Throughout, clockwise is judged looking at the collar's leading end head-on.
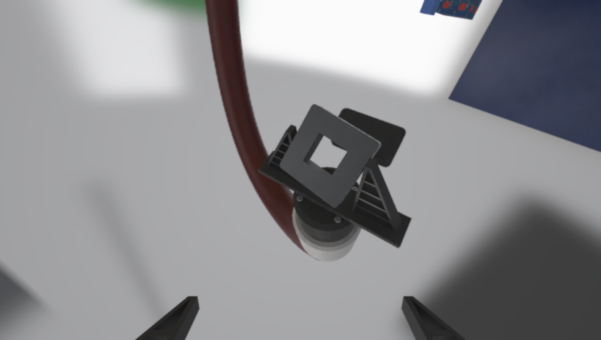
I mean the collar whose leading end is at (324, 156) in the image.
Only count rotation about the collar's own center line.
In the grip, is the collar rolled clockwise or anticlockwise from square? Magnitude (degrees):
10° clockwise

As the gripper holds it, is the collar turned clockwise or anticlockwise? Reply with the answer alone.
Clockwise
